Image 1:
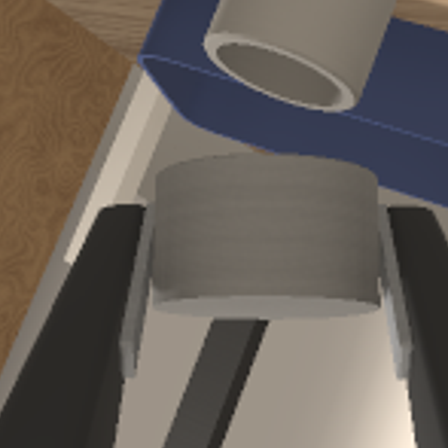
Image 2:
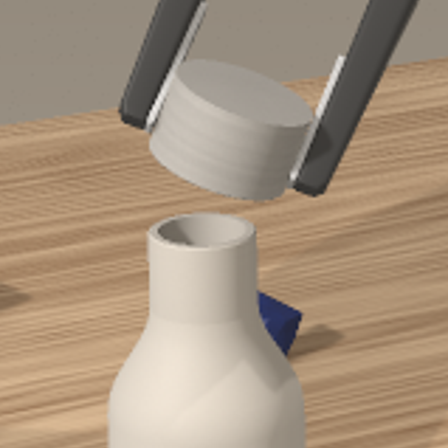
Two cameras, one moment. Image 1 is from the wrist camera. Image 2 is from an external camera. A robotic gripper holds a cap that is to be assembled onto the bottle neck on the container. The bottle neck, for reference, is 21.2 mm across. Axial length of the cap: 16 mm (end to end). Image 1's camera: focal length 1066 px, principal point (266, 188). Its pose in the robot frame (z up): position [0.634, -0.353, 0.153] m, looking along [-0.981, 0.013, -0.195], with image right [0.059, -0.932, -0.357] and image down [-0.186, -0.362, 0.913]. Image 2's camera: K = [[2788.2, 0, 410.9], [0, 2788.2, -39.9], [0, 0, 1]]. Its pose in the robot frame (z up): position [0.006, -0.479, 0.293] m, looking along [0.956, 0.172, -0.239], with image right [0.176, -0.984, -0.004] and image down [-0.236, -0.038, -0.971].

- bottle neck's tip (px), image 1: (279, 76)
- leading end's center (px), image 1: (266, 179)
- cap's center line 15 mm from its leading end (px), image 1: (266, 299)
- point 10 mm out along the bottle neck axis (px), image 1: (251, 147)
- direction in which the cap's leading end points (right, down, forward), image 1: [0.00, -0.98, 0.21]
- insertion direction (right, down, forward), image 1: [0.36, -0.91, 0.19]
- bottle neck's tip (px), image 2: (202, 229)
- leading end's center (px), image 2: (217, 166)
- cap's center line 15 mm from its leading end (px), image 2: (242, 97)
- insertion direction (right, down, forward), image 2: [0.00, 0.97, 0.24]
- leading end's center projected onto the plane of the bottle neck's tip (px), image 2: (218, 231)
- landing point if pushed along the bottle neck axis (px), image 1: (303, 86)
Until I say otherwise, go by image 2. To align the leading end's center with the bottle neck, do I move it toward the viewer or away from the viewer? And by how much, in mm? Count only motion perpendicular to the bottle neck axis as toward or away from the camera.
away, 1 mm
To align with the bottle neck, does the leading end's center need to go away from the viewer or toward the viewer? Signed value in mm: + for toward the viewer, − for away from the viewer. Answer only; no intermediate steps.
-1
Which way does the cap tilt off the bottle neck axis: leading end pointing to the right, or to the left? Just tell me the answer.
left
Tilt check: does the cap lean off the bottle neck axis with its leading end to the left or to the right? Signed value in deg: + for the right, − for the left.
-20.3
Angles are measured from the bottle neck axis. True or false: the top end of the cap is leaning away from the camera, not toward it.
False
